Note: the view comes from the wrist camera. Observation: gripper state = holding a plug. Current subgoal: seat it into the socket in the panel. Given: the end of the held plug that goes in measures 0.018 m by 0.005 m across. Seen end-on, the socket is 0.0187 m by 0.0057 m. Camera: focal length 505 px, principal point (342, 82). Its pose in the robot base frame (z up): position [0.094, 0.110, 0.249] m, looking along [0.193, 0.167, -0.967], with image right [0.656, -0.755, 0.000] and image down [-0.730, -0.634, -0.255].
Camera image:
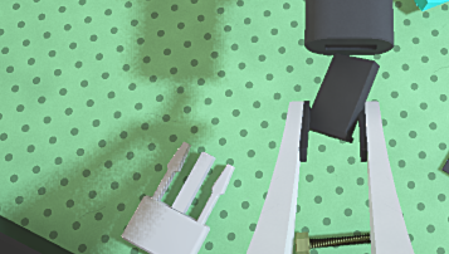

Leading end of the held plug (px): (357, 59)
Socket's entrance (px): (351, 47)
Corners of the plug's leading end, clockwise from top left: (334, 52), (375, 60), (380, 66), (340, 58)
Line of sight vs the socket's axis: 71°
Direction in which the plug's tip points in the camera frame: [0.37, -0.90, 0.24]
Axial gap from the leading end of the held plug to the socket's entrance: 3.6 mm
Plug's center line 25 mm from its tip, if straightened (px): (357, 126)
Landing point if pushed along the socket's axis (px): (356, 49)
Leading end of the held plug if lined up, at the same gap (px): (351, 56)
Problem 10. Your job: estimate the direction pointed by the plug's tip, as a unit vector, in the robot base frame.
[0.94, 0.33, 0.00]
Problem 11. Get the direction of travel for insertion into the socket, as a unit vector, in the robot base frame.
[0.75, 0.66, 0.00]
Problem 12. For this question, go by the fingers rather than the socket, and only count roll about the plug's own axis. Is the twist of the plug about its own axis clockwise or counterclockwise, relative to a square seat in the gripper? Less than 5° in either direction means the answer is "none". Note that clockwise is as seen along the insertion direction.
Counterclockwise
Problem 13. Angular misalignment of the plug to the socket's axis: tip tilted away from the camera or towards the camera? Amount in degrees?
Away, 1°
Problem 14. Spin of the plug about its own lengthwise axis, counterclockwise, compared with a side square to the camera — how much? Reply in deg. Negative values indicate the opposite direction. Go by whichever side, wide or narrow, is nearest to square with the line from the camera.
34
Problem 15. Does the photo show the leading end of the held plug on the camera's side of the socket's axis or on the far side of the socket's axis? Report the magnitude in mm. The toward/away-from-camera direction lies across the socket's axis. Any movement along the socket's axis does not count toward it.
Far side, 3.1 mm
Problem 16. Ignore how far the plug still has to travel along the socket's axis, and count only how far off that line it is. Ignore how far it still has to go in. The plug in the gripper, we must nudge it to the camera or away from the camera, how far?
To the camera, 3.1 mm.
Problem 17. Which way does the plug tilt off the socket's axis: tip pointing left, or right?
Right
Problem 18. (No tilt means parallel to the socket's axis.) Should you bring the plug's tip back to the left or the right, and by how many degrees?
The left, 22°
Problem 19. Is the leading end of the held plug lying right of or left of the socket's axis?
Right
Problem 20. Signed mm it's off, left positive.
-2.2 mm
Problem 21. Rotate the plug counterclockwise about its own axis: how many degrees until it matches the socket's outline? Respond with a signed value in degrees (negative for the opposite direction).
-29
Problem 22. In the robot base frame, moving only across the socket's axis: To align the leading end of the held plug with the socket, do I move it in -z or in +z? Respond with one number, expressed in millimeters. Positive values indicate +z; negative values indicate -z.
3.1
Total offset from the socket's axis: 3.8 mm
